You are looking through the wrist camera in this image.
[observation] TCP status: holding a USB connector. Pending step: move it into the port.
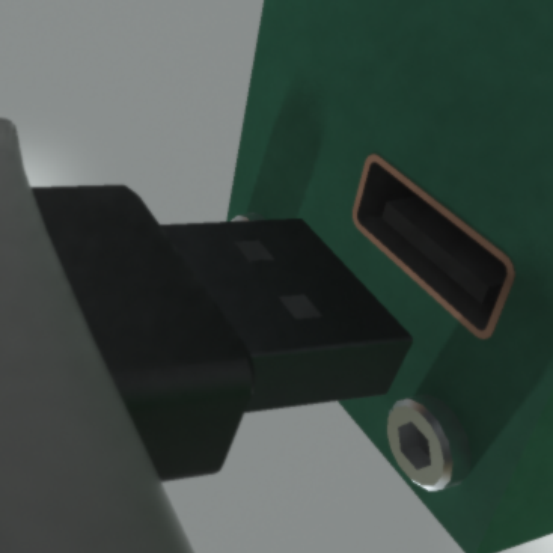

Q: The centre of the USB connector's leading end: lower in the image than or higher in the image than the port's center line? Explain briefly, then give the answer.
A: Tip at (342, 300), port at (424, 240)
Gap along the axis ≈ 6.3 mm
Pushed straight in, it lands at (426, 281)
Its miss has a component of 40.1 px toward the bottom of the picture
Scale that way ≈ 15.93 px/mm
Offset = 40.1 / 15.93 = 2.5 mm
Final answer: lower

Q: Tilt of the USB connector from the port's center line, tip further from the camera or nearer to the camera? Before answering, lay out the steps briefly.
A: Tip at (342, 300)
10 mm back along its center line: (201, 312)
If it were straight, that would be at (199, 333)
The difference has a component of 5.9 px nearer to the camera
At about 7.35 px/mm, that's 5.9 / 7.35 = 0.8 mm
Its back end leans asin(0.8 / 10) = 5° that way, so its tip points further from the camera
Final answer: further

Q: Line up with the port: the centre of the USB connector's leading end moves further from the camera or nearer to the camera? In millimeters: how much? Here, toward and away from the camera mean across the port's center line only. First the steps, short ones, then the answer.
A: Tip at (342, 300), port at (424, 240)
Gap along the axis ≈ 6.3 mm
Pushed straight in, it lands at (426, 281)
Its miss has a component of 9.9 px further from the camera
Scale that way ≈ 10.58 px/mm
Offset = 9.9 / 10.58 = 0.9 mm
Final answer: 0.9 mm nearer
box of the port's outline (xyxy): [355, 158, 510, 334]
